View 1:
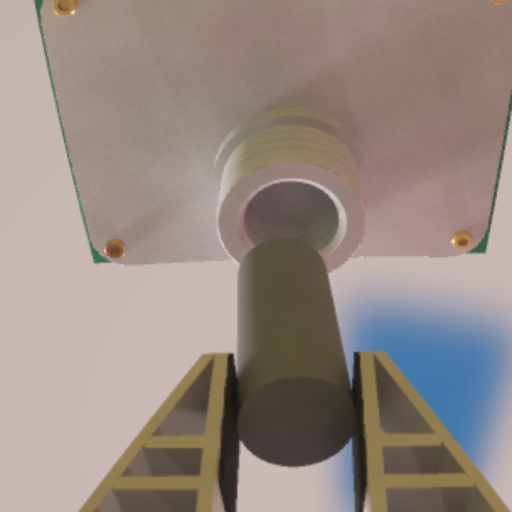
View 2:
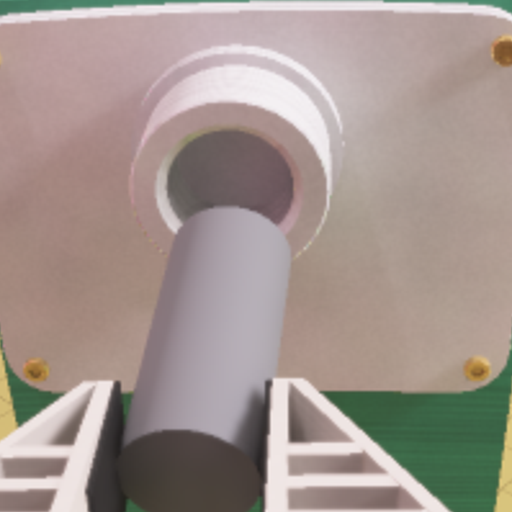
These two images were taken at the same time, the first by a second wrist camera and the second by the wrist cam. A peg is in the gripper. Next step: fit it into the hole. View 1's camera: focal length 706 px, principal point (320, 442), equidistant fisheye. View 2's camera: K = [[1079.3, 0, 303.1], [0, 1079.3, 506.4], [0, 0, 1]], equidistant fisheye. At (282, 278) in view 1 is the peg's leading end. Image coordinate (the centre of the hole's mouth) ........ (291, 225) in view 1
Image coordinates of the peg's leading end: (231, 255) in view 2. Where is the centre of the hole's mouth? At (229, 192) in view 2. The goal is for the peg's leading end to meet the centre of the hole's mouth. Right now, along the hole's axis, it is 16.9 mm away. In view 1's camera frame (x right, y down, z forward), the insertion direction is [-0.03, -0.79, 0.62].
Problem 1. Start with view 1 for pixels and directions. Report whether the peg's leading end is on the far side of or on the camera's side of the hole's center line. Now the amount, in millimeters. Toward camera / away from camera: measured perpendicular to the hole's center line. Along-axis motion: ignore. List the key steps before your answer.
View 1: tip at (282, 278), hole at (291, 225)
View 2: tip at (231, 255), hole at (229, 192)
Let g be the gap along the axis, d the offset away from view 1's camera, and s the offset to the right in view 1
s ≈ -1.5 mm
In view 1 it looks 8.9 mm out along the axis: 0.56 g + 0.83 d + 0.01 s = 8.9
In view 2 it looks 7.8 mm out along the axis: 0.43 g - 0.89 d + 0.15 s = 7.8
Solving: g = 17.1 mm, d = -0.8 mm
=> 0.8 mm to the camera's side

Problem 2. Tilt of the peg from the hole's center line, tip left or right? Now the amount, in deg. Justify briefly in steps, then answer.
Tip at (282, 278)
30 mm back along its center line: (293, 388)
If it were straight, that would be at (281, 414)
The difference has a component of 11.8 px right
At about 7.39 px/mm, that's 11.8 / 7.39 = 1.6 mm
Its back end leans asin(1.6 / 30) = 3° that way, so its tip points left
=> 3° left

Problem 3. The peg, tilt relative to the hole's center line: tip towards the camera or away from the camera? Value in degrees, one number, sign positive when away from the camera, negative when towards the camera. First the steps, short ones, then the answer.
Tip at (282, 278)
30 mm back along its center line: (293, 388)
If it were straight, that would be at (281, 414)
The difference has a component of 23.8 px towards the camera
At about 4.88 px/mm, that's 23.8 / 4.88 = 4.9 mm
Its back end leans asin(4.9 / 30) = 9° that way, so its tip points away from the camera
=> 9

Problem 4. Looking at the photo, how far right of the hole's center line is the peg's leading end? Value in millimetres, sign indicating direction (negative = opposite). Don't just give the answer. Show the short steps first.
Tip at (282, 278), hole at (291, 225)
Gap along the axis ≈ 16.9 mm
Pushed straight in, it lands at (283, 221)
Its miss has a component of 8.2 px left
Scale that way ≈ 5.4 px/mm
Offset = 8.2 / 5.4 = 1.5 mm
=> -1.5
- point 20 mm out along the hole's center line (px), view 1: (291, 293)
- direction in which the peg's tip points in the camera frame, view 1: [-0.09, -0.68, 0.73]
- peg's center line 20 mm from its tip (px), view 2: (210, 363)
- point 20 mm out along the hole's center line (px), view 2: (217, 260)
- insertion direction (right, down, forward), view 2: [0.02, -0.66, 0.75]
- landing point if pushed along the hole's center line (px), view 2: (240, 198)
